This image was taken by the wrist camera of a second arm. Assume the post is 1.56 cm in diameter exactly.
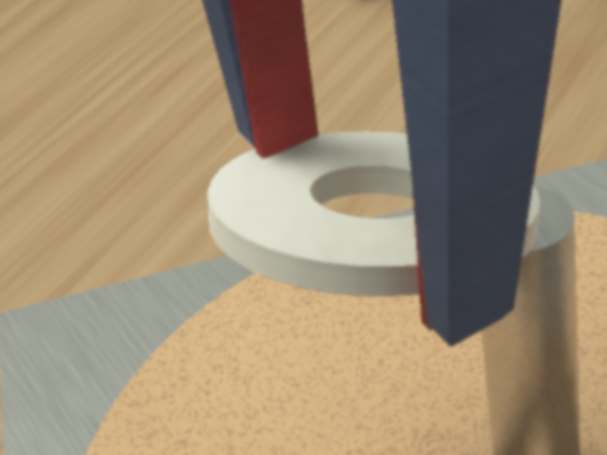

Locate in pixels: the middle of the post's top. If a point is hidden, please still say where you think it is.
[522, 217]
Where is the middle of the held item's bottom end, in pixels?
[375, 220]
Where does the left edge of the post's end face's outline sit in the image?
[471, 222]
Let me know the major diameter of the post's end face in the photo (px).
104
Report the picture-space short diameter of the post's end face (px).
65
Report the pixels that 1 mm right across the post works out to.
6.6
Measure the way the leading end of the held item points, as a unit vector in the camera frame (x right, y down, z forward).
[-0.07, 0.91, 0.41]
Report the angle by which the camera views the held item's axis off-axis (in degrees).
65
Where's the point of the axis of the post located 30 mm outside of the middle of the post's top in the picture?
[512, 45]
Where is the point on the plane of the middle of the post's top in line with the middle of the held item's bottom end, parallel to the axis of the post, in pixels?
[384, 281]
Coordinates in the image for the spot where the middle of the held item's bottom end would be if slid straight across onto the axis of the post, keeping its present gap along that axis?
[519, 156]
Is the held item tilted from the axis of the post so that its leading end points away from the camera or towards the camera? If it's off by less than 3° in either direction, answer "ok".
towards
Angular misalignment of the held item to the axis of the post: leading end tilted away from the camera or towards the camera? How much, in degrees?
13° towards
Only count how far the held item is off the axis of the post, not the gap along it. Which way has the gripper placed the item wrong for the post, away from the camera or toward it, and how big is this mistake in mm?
Toward the camera, 11 mm.
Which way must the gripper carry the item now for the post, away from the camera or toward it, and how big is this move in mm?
Away from the camera, 11 mm.
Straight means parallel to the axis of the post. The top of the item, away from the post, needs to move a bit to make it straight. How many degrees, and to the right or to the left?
8° to the left
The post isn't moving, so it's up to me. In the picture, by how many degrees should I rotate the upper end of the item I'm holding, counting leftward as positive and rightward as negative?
8°
